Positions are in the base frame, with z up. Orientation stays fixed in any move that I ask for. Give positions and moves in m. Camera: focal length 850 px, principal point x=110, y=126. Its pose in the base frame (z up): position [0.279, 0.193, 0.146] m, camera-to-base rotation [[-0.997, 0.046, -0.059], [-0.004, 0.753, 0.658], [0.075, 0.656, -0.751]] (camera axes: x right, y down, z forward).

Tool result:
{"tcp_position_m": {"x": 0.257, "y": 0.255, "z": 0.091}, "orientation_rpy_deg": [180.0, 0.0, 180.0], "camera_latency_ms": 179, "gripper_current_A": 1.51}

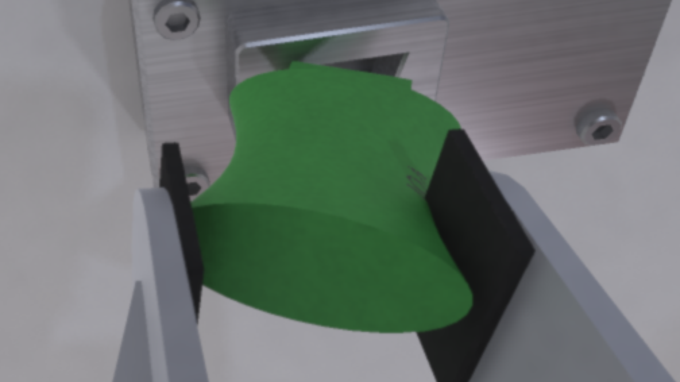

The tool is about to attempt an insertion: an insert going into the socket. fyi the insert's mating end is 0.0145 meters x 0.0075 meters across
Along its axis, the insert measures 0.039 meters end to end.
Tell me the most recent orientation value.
[180.0, 0.0, 180.0]

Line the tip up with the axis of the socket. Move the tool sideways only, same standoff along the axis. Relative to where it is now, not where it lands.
{"x": -0.001, "y": 0.003, "z": 0.000}
